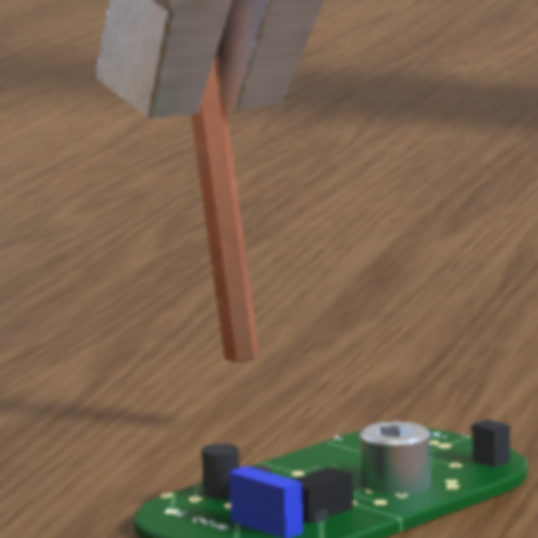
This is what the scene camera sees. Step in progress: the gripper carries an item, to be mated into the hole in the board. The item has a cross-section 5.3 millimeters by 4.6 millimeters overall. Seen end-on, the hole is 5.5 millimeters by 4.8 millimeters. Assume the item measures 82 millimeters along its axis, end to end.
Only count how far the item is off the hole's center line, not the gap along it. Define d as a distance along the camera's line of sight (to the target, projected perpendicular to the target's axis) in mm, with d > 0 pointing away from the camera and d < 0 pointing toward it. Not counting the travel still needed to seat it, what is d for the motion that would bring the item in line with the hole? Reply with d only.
-32.6
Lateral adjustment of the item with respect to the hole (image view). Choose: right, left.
Right
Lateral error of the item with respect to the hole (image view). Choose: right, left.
Left
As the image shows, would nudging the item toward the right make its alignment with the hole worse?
No
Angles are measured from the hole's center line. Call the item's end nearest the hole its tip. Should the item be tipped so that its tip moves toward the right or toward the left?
Its tip should move toward the left.
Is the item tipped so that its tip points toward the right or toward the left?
Its tip points toward the right.
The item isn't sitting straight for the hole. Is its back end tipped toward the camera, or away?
Toward
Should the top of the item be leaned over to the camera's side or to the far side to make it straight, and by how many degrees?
To the far side, 5 degrees.
